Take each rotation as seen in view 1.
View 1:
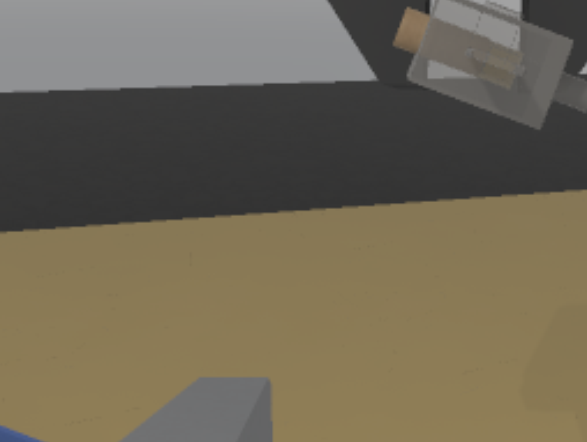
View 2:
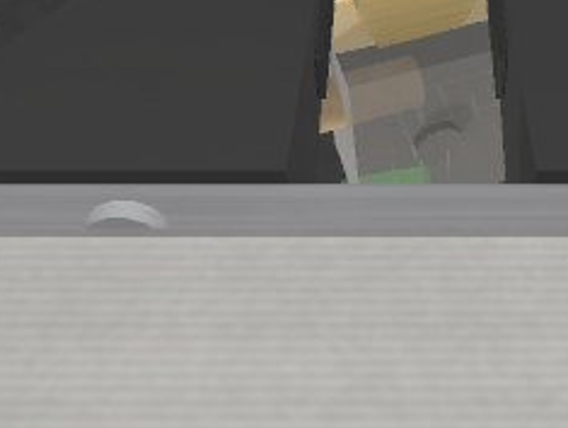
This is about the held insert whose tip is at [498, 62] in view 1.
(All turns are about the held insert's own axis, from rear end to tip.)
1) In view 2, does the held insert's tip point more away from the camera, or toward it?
Away
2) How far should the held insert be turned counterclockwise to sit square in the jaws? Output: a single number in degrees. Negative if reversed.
19
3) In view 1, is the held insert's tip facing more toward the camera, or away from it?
Toward
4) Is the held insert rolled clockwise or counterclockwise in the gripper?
Clockwise
